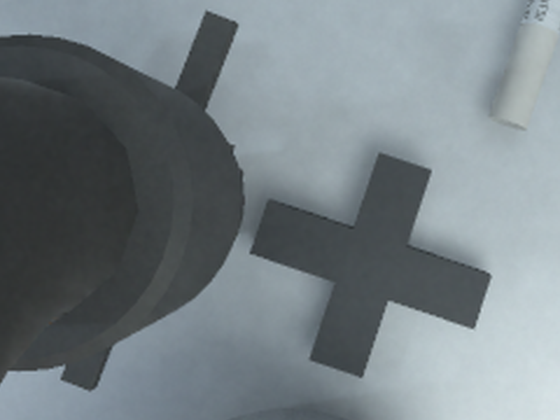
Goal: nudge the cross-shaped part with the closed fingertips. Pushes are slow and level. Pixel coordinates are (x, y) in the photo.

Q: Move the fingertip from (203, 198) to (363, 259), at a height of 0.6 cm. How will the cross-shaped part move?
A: It slides along with almost no turn.
